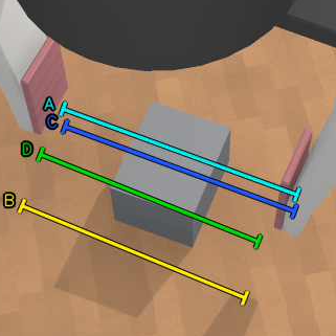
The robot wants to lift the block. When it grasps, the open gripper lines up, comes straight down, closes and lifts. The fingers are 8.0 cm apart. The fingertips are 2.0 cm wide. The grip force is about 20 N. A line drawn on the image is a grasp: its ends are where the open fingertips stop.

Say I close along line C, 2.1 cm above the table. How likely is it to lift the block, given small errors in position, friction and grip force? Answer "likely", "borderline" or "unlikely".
likely
